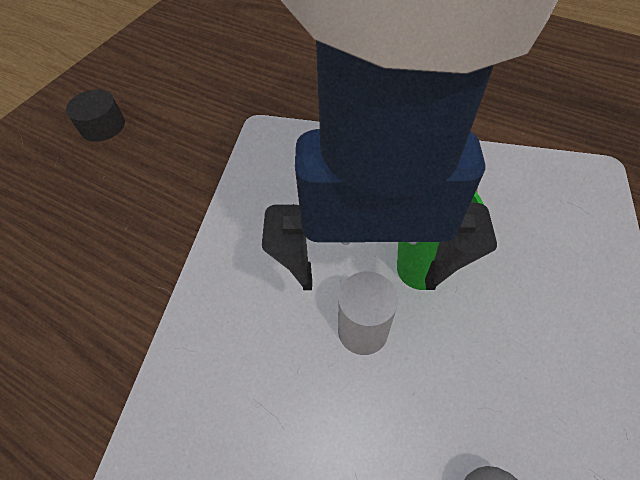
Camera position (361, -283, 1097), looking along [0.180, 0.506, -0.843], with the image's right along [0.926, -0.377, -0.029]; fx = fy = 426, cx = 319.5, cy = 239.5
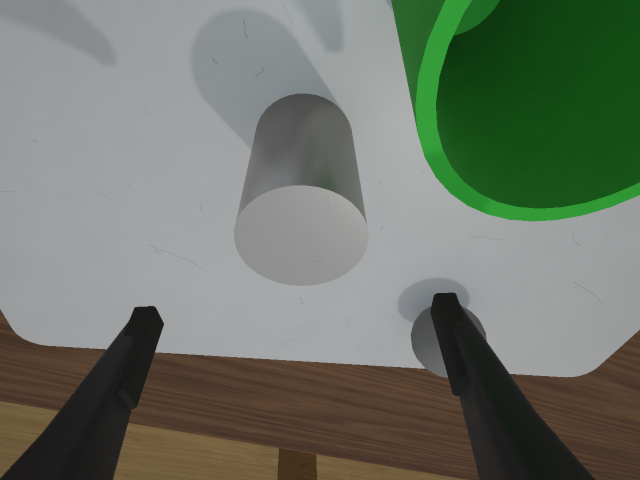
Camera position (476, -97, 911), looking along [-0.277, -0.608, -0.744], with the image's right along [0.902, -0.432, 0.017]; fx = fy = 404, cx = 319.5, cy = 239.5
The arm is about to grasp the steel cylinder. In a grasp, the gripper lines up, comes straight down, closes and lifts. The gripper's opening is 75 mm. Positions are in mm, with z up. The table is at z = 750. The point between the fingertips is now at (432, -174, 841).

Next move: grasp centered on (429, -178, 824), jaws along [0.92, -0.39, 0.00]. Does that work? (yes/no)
no
